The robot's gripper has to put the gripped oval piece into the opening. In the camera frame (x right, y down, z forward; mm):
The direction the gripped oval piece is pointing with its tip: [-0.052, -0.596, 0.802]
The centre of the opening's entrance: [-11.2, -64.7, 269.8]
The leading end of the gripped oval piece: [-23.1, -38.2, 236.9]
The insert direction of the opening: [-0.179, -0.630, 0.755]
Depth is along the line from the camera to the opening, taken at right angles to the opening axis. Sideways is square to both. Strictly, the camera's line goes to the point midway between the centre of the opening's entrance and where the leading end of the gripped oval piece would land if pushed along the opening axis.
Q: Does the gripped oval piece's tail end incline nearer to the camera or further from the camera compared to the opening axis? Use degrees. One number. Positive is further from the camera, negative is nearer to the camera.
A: -5
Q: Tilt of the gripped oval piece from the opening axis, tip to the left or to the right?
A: right
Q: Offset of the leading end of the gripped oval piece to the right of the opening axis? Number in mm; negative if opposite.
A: -18.7
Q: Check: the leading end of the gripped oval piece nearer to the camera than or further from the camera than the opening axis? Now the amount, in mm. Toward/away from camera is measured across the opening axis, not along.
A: 4.4 mm nearer
